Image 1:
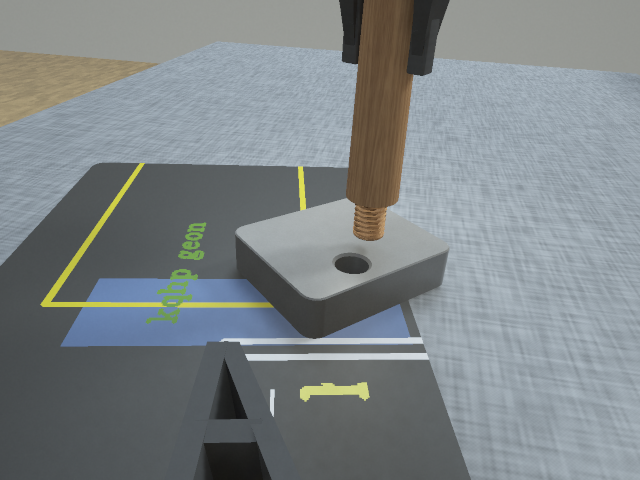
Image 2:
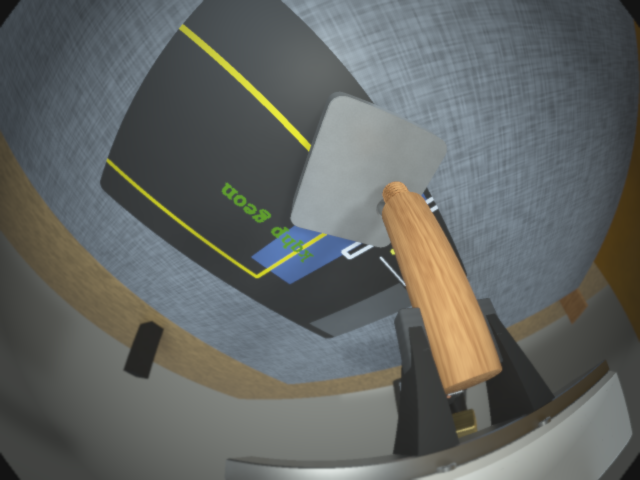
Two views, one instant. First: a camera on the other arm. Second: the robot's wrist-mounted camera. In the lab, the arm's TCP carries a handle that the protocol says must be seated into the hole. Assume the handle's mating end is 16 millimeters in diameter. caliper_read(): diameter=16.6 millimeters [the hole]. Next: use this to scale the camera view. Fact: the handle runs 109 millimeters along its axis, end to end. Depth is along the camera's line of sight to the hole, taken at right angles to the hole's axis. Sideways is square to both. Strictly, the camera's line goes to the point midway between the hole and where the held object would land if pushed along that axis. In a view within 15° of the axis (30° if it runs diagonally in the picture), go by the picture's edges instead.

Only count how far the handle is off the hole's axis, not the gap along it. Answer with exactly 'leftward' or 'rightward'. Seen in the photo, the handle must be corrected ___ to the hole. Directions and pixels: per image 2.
leftward

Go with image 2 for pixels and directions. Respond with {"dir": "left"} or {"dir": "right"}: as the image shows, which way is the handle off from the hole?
{"dir": "right"}

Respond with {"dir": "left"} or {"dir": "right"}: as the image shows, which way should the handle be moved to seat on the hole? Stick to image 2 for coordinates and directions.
{"dir": "left"}

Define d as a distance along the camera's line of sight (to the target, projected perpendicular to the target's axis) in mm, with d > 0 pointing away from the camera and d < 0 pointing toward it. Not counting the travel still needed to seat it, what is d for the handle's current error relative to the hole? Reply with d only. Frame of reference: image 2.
-15.6

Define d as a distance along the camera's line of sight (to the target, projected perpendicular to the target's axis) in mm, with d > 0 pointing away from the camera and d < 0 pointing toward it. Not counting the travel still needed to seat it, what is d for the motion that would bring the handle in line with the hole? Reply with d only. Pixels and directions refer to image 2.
15.6

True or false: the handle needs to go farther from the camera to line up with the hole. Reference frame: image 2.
True
